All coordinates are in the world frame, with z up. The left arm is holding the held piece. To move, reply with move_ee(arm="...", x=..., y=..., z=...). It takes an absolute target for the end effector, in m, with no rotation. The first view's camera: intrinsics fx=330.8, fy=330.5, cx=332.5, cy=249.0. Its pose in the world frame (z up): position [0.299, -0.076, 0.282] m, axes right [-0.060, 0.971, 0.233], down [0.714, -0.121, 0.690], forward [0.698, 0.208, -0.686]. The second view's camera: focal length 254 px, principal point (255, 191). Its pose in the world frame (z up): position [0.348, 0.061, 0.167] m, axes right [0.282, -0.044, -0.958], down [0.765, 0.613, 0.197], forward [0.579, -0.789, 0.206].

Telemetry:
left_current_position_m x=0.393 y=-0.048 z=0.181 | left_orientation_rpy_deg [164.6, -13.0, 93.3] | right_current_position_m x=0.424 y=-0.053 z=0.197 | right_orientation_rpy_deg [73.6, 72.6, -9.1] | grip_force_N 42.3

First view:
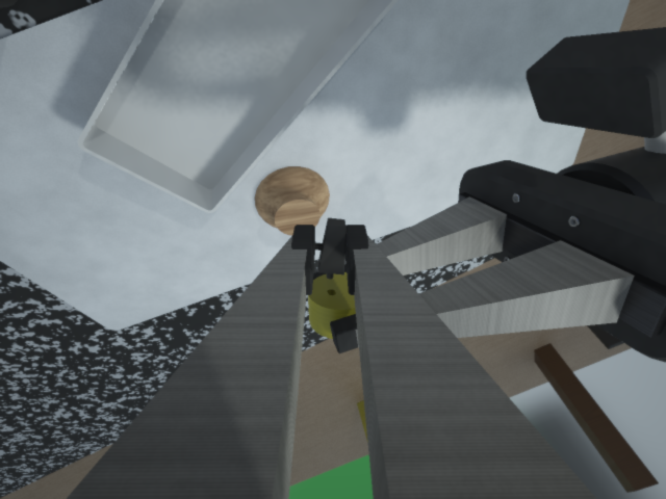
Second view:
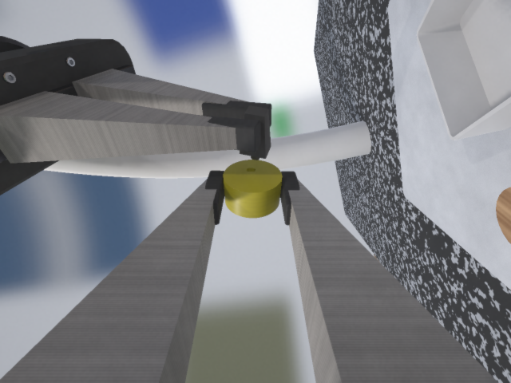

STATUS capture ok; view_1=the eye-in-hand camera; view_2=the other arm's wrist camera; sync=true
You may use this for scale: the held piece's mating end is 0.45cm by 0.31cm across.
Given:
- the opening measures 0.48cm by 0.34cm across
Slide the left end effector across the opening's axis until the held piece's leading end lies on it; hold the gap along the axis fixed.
move_ee(arm="left", x=0.392, y=-0.048, z=0.183)
